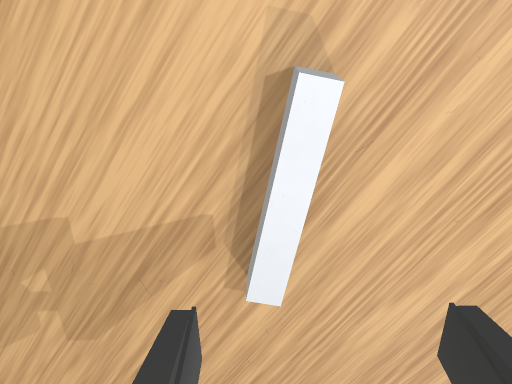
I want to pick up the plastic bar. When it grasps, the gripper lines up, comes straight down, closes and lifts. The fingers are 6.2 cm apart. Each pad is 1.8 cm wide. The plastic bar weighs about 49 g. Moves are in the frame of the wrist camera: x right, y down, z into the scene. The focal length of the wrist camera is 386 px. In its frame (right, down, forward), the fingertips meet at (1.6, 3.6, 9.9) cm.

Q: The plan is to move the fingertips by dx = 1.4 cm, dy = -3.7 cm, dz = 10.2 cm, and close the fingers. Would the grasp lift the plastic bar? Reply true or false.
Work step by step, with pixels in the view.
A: Open fingertips: (254, 190) and (373, 187)
Their height above the table: 0.7 cm
Way in: clear.
The fingers overlap it by 1.6 cm from their tips.
Width at the pads: 2.1 cm
Once gripped, the pads press on it head-on.
Weight: about 49 g
Center of mass: (287, 196), 0.2 cm horizontally from the middle of where it's gripped
The pads can hold that.
Answer: true
